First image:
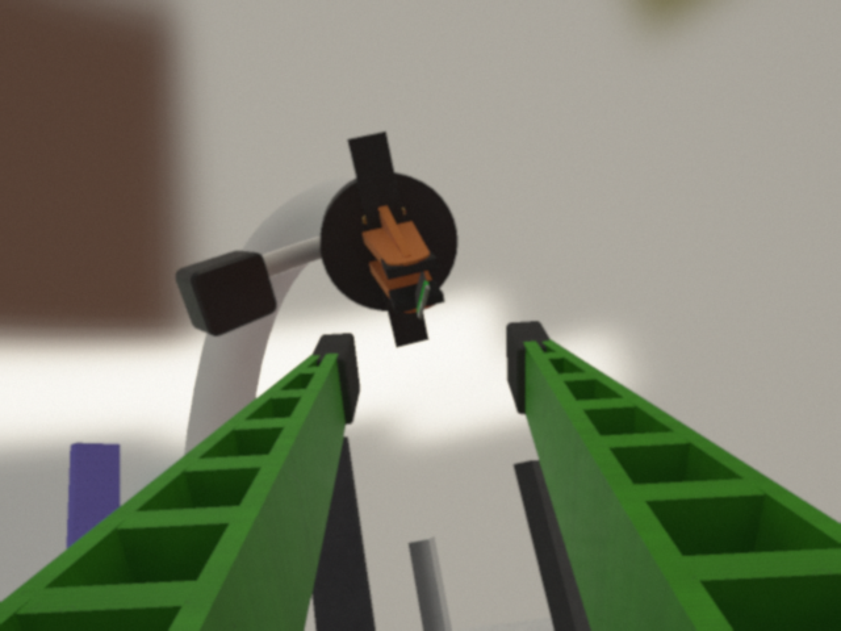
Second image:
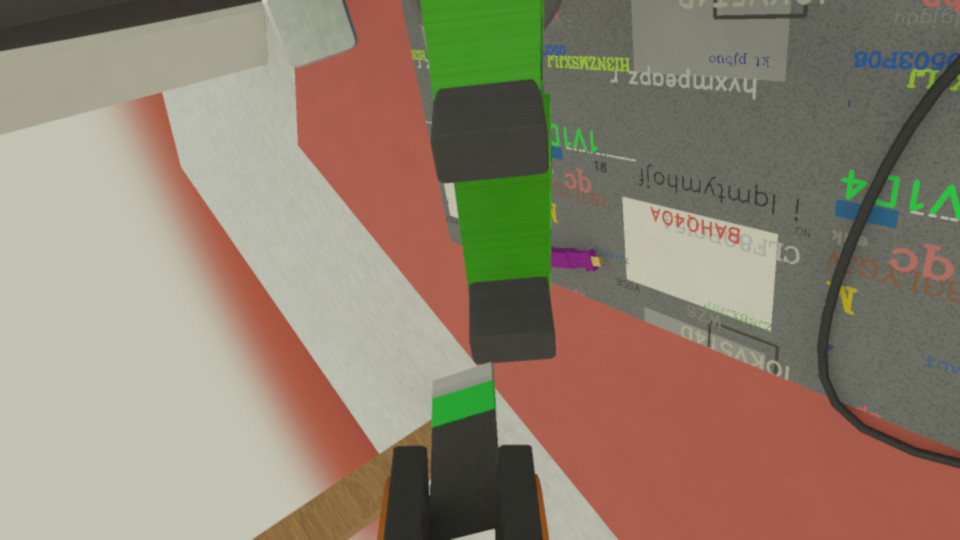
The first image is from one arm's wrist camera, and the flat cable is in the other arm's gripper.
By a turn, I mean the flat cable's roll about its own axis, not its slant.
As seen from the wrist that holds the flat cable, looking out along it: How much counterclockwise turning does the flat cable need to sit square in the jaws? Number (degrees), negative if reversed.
-25
